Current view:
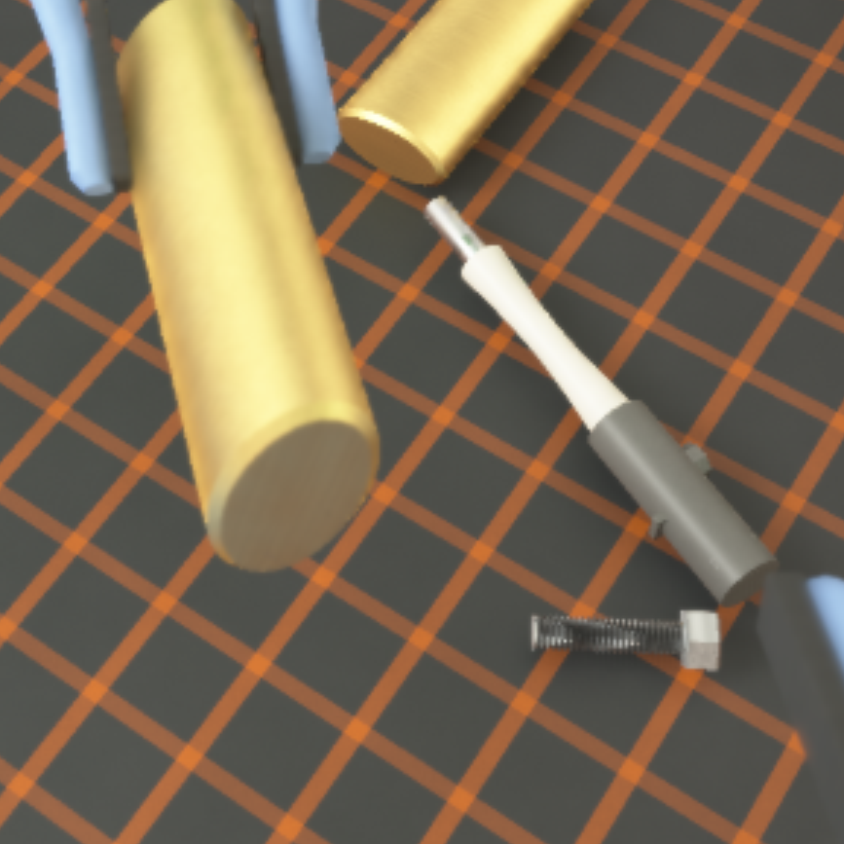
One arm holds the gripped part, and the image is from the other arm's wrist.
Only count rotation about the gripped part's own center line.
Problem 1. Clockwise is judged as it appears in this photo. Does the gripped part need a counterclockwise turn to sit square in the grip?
yes
